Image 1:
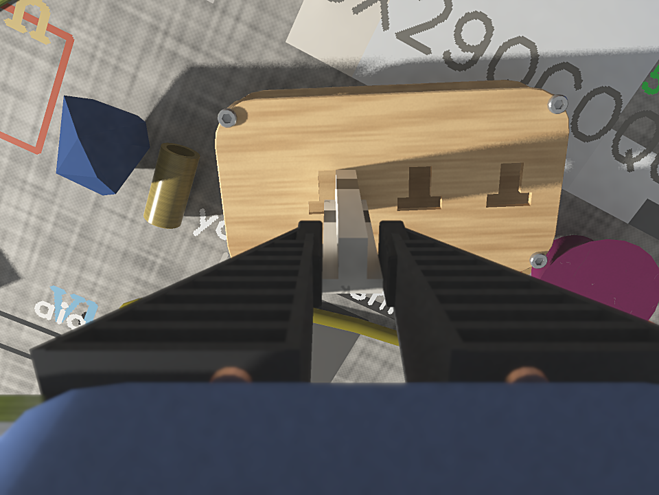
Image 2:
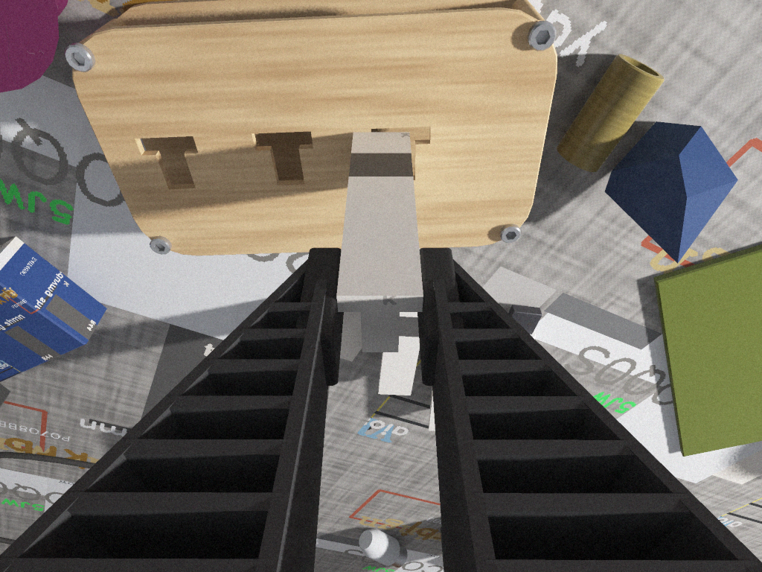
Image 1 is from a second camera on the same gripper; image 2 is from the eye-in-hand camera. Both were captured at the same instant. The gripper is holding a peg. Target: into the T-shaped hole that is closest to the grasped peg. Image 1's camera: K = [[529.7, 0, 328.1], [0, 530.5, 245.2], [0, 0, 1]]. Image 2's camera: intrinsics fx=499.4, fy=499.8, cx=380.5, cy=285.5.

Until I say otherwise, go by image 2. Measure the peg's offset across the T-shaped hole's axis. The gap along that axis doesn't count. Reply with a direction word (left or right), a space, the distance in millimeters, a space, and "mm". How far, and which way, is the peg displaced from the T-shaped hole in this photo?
left 5.3 mm
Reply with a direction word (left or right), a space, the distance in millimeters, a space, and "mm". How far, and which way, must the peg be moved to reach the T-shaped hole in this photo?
right 5.3 mm
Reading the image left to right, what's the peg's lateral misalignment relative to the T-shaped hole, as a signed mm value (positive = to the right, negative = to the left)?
-5.3 mm
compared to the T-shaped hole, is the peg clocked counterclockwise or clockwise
clockwise
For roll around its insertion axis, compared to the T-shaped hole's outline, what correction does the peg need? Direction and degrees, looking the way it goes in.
Counterclockwise 2°
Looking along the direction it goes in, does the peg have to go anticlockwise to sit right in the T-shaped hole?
Yes
